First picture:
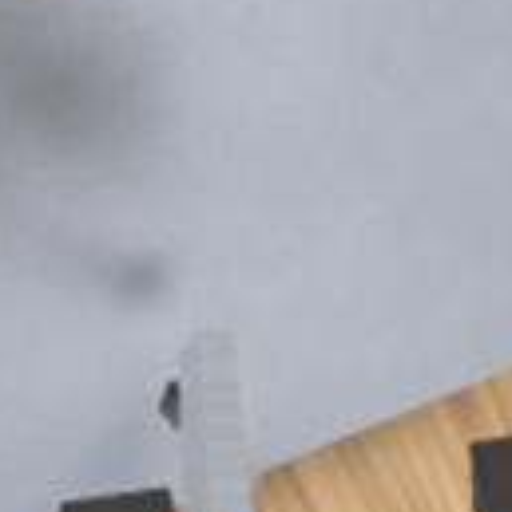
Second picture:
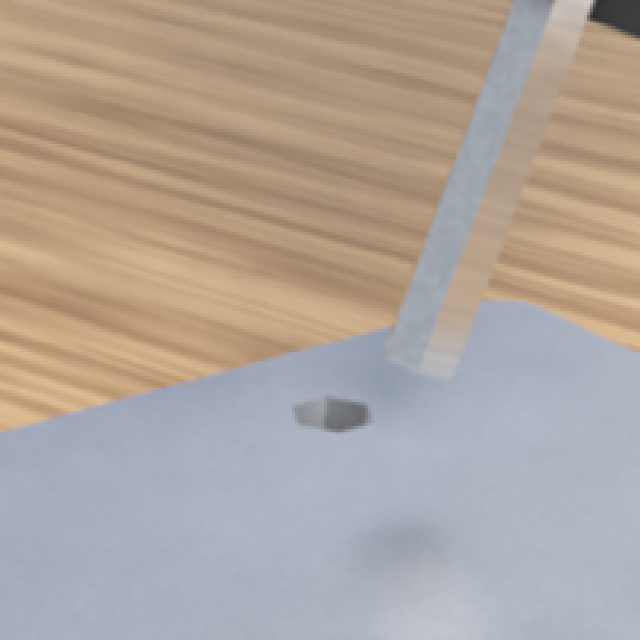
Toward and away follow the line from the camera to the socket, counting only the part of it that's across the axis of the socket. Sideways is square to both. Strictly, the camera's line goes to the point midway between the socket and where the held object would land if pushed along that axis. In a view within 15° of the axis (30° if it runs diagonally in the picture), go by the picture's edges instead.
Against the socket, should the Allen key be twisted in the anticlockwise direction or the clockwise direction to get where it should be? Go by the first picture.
anticlockwise
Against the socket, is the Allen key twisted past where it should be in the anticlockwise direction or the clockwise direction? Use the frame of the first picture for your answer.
clockwise
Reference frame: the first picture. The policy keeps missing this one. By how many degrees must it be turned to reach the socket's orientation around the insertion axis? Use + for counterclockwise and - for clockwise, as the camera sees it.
13°
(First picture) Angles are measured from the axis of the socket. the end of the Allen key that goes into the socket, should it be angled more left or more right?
left
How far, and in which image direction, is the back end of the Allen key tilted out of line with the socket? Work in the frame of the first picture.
19° to the left
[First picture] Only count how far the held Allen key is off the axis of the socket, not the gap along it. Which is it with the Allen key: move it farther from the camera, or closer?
Move it farther from the camera, 11.1 mm.
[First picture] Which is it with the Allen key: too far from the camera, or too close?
Too close to the camera, 11.1 mm.
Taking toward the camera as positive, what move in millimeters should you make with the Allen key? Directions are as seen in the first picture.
-11.1 mm
